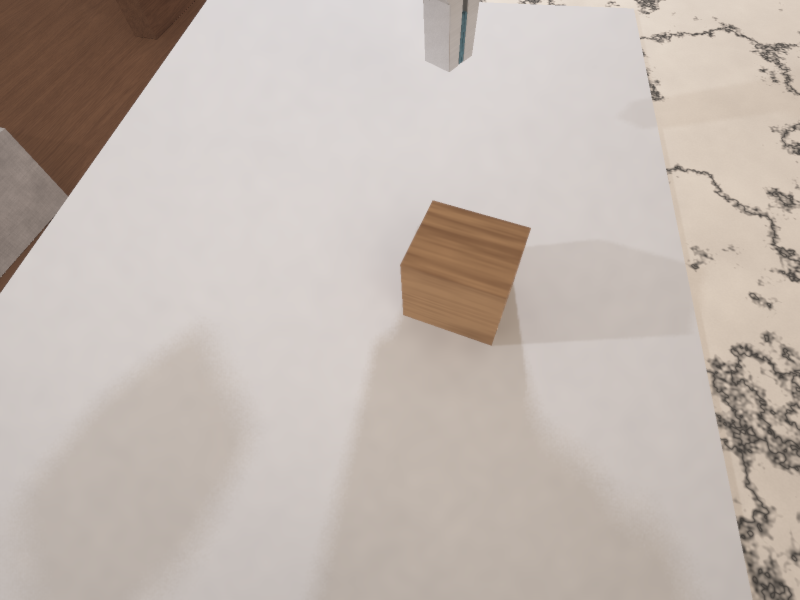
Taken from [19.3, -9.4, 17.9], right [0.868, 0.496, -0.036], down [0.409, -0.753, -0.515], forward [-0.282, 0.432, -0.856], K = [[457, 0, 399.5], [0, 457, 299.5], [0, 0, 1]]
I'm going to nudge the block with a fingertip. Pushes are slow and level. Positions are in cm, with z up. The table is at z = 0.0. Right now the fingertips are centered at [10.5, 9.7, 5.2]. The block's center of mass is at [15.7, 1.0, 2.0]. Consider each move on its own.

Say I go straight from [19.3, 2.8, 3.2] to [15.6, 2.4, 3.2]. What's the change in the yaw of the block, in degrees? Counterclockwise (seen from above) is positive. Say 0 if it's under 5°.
33

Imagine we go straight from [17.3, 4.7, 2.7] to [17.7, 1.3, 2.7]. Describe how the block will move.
It slides, and turns clockwise by about 40° (seen from above).

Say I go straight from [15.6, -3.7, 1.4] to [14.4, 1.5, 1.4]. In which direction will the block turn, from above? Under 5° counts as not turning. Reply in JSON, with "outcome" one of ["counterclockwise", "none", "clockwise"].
{"outcome": "clockwise"}

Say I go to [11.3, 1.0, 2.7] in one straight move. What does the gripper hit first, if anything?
Nothing

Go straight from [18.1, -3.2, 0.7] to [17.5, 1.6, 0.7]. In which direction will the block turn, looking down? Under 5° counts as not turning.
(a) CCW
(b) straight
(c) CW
a

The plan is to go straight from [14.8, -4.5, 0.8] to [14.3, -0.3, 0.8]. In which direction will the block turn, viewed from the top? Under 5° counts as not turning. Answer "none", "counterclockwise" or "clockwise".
clockwise
